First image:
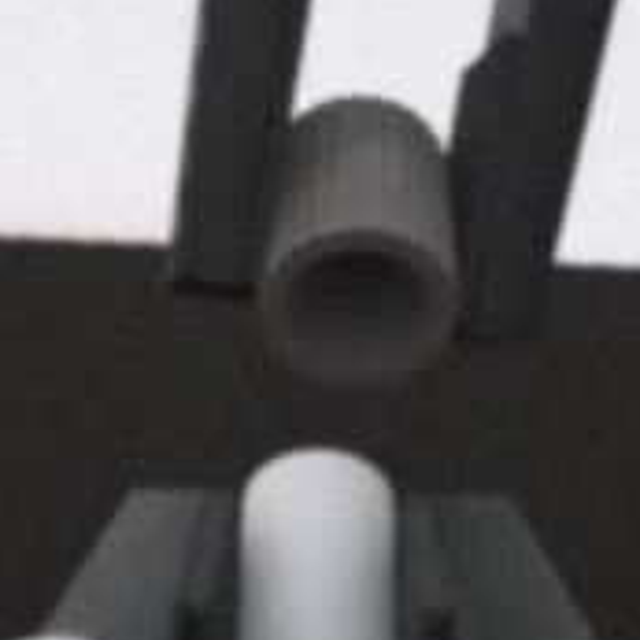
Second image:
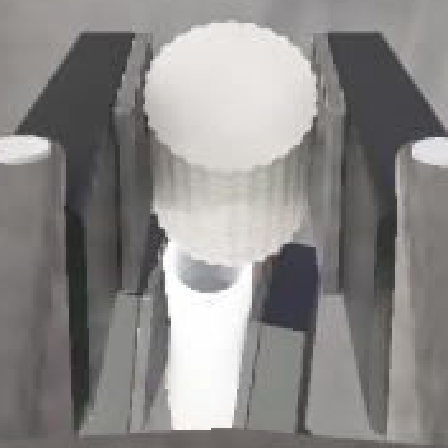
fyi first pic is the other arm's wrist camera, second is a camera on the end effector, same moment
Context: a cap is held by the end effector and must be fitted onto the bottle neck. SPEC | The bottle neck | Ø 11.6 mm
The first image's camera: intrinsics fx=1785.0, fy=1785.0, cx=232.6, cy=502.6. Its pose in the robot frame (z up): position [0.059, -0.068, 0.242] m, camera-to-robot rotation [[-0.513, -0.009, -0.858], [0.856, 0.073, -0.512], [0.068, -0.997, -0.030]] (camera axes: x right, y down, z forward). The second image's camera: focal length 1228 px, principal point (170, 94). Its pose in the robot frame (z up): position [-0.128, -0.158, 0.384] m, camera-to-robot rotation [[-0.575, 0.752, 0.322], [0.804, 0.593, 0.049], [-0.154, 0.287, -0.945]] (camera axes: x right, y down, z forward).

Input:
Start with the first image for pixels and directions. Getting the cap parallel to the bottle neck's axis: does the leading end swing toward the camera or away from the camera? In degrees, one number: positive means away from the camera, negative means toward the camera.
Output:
0
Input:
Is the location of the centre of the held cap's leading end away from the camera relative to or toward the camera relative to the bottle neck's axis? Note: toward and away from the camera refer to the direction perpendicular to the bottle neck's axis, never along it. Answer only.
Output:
Toward
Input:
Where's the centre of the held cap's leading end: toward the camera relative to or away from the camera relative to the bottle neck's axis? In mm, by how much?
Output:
2 mm toward
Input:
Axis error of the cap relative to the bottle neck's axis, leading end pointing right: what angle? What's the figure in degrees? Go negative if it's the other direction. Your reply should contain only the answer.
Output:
0
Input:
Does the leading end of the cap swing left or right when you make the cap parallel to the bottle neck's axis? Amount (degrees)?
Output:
0°
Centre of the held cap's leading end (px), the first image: (358, 310)
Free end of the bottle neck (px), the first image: (318, 504)
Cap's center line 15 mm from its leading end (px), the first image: (357, 213)
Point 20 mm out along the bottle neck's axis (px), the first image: (321, 347)
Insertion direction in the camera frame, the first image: [-0.05, 0.68, -0.73]
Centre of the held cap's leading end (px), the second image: (229, 196)
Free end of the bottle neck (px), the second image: (208, 259)
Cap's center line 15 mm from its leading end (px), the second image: (230, 129)
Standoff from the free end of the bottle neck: 23 mm
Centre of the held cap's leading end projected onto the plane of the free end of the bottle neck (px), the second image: (229, 277)
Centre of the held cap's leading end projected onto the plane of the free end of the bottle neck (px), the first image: (360, 488)
